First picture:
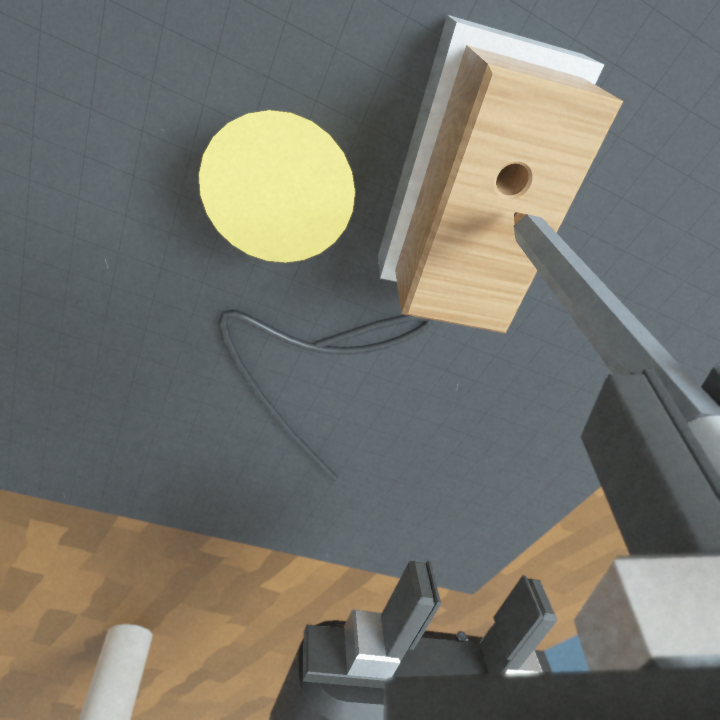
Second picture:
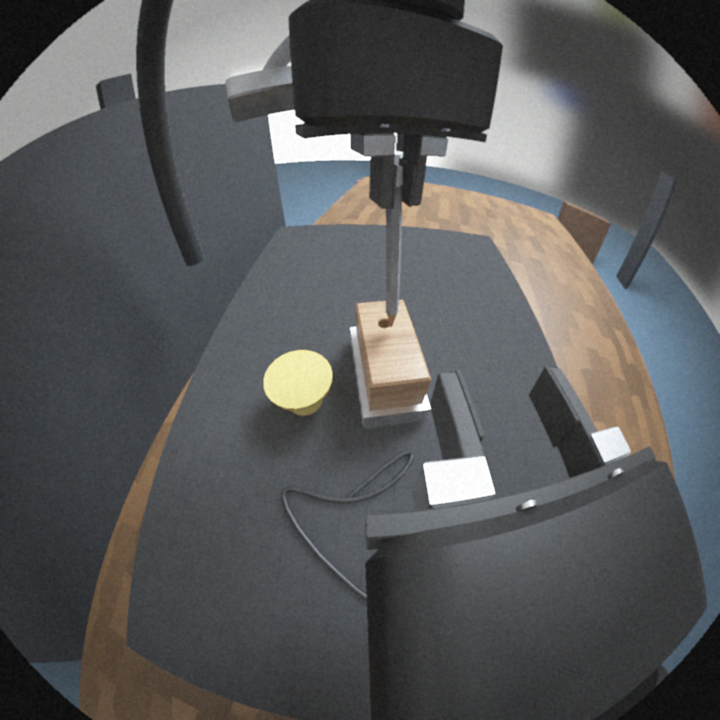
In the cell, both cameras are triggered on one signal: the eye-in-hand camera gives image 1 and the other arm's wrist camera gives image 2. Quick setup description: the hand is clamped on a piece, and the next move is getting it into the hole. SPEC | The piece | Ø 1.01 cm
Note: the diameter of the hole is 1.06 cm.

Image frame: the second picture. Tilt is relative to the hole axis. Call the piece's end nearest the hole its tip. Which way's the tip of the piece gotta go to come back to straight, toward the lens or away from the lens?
Away
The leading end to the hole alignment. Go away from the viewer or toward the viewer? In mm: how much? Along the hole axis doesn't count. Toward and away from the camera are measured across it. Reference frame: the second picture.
away, 8 mm
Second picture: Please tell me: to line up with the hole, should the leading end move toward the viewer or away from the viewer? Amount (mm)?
away, 8 mm
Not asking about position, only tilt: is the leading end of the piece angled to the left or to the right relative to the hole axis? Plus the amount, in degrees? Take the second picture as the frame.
right, 2.5 degrees
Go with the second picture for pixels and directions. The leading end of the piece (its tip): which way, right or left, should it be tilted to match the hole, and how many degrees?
Left, 2.5°
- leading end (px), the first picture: [515, 213]
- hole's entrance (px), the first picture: [513, 181]
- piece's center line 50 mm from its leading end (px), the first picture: [568, 277]
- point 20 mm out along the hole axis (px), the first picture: [529, 205]
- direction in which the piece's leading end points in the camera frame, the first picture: [-0.02, -0.56, 0.83]
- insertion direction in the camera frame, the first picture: [-0.02, -0.63, 0.78]
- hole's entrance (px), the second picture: [384, 322]
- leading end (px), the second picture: [391, 327]
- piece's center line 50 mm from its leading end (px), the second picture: [393, 271]
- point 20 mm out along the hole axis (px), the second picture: [385, 304]
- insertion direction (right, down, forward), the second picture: [0.03, 0.61, 0.79]
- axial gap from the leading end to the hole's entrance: 4 mm
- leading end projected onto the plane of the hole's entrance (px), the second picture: [391, 330]
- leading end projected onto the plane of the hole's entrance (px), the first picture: [513, 209]
